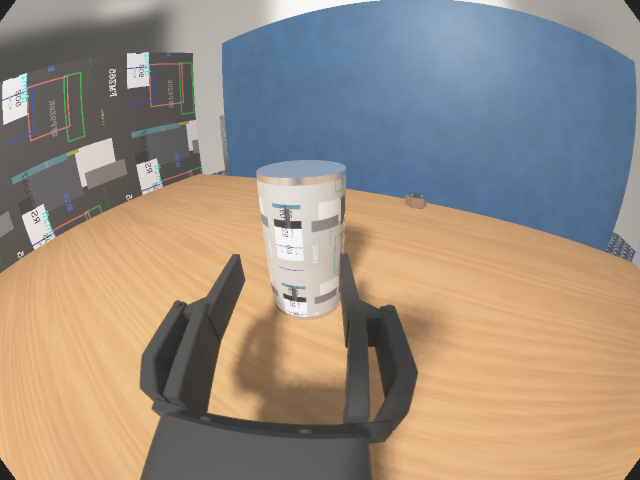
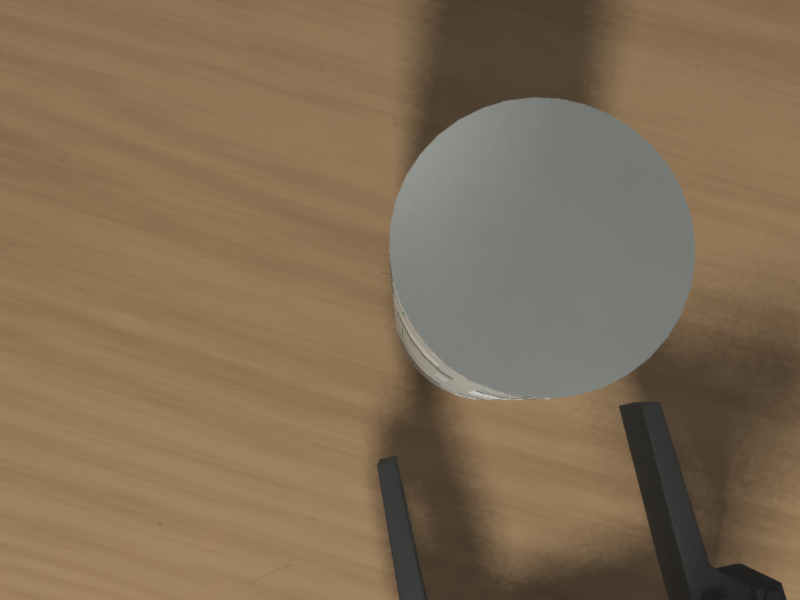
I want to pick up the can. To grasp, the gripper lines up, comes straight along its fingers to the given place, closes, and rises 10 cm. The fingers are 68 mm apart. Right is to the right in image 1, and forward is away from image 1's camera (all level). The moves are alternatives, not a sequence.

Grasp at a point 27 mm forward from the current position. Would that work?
No.

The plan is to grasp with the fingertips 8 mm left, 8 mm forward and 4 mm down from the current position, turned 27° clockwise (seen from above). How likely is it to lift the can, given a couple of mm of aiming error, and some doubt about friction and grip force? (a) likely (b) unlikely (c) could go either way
b

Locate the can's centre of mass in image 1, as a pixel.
(304, 240)

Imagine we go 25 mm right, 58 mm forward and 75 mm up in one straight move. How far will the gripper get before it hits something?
About 48 mm

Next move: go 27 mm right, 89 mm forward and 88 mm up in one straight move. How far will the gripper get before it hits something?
About 49 mm
